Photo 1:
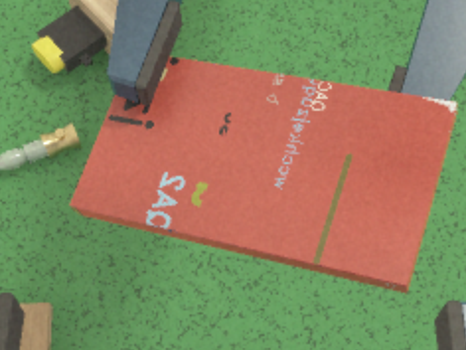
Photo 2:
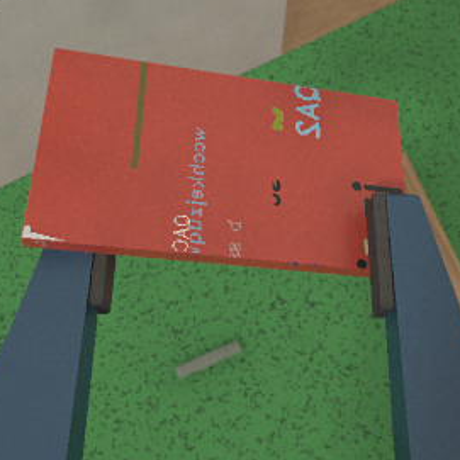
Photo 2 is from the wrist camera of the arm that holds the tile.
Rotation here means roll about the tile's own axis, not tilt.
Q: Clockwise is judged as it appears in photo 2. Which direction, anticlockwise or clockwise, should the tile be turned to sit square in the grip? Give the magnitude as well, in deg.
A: anticlockwise, 14 deg

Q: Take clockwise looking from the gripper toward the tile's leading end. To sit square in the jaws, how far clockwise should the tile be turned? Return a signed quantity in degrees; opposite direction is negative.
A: -14

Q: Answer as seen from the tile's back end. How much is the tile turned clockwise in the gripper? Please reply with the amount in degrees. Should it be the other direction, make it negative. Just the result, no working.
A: 14
